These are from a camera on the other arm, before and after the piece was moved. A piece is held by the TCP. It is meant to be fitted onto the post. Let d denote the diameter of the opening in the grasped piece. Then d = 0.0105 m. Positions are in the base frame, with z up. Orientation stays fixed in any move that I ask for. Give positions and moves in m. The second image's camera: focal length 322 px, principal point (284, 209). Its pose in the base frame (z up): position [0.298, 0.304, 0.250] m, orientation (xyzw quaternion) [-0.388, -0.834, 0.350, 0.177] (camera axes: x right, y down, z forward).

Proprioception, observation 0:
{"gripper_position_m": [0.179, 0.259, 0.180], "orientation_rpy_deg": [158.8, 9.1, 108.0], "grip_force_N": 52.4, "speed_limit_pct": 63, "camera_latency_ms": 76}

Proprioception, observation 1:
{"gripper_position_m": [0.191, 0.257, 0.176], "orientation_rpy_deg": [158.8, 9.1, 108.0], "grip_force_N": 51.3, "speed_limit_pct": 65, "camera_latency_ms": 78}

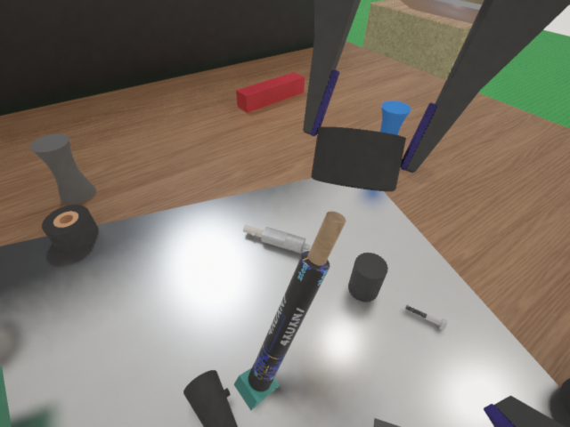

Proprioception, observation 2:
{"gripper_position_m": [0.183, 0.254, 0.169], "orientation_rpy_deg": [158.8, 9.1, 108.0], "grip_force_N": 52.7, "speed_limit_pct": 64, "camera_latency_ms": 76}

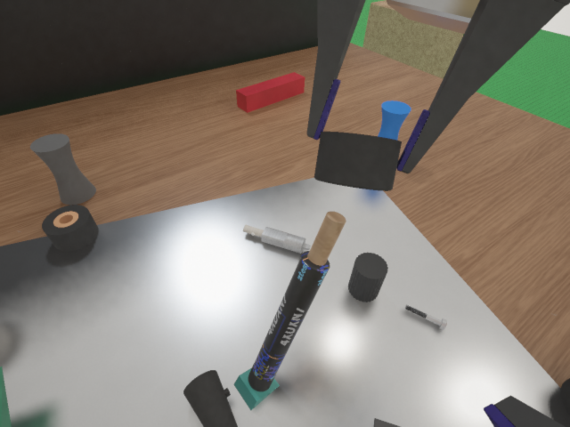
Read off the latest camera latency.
76 ms
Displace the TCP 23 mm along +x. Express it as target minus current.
[0.023, 0.000, 0.000]
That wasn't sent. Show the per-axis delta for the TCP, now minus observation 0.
[0.004, -0.005, -0.011]
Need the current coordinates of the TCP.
[0.183, 0.254, 0.169]
